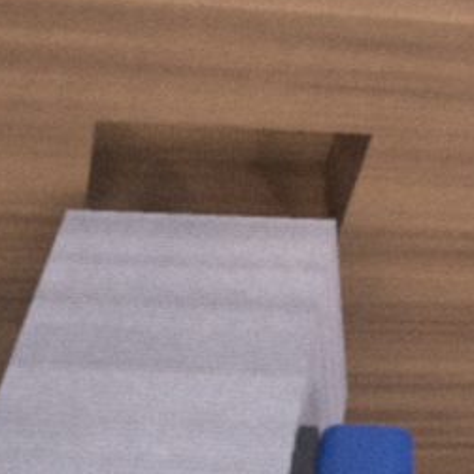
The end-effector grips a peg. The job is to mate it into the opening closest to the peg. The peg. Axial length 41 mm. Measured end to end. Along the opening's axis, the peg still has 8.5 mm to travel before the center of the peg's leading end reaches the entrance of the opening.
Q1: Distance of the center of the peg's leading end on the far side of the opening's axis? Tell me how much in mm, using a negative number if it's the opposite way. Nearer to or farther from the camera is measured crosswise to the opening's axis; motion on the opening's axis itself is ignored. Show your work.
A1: Leading end at [213, 306], opening at [220, 199]
Gap along the axis ≈ 8.5 mm
Pushed straight in, it lands at [214, 221]
Its miss has a component of 21.8 px to the far side
Scale that way ≈ 5.76 px/mm
Offset = 21.8 / 5.76 = 3.8 mm
Answer: 3.8
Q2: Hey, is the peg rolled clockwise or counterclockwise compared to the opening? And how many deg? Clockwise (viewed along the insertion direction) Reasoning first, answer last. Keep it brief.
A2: Across its leading end, its midline runs from [85, 301] to [341, 311]
Matched to the opening, that would run from [84, 281] to [339, 331]
So it's rolled about 13° counterclockwise
Answer: 13° counterclockwise
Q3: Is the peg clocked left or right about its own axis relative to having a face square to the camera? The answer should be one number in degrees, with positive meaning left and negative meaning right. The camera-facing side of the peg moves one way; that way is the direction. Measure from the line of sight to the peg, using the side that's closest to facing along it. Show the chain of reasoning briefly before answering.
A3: Across its leading end, its midline runs from [85, 301] to [341, 311]
Square to the camera, that would run from [85, 279] to [338, 333]
So it's rolled about 15° left
Answer: 15
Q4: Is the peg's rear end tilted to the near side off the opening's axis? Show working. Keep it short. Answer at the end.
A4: If it were straight, the peg would be seen about 63° from end-on
It's seen about 50° from end-on
Its rear end leans 63 - 50 = 13° to the near side, so its leading end points to the far side
Answer: Yes
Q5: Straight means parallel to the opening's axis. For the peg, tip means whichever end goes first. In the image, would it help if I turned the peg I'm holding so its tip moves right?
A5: No
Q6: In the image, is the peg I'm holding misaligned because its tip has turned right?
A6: Yes
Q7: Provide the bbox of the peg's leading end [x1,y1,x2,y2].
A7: [67, 210, 347, 394]
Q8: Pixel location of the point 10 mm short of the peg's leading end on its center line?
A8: [189, 400]
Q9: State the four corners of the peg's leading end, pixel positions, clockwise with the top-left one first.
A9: [67, 210], [334, 220], [347, 394], [102, 385]
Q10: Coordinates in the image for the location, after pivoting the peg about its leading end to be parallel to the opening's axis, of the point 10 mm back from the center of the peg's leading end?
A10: [211, 415]
